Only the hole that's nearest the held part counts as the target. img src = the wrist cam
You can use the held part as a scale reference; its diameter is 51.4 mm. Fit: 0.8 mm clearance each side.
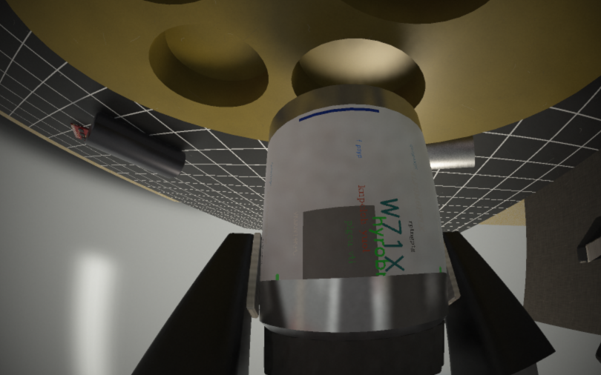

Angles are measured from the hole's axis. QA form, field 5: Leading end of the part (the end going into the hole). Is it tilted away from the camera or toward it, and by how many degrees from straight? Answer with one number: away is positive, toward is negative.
5.4°

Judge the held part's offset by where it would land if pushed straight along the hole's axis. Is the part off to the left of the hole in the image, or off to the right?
It's off to the left.

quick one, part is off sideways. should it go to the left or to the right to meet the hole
to the right

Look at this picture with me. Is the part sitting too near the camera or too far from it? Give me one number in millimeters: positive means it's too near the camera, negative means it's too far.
+2.9 mm

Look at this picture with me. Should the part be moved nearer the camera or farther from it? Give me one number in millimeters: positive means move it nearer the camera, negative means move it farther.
-2.9 mm

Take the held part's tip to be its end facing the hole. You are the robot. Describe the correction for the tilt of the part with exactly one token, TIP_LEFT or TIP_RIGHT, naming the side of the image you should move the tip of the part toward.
TIP_RIGHT

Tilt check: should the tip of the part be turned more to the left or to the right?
right

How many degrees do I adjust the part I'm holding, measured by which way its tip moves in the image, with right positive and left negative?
8.0°
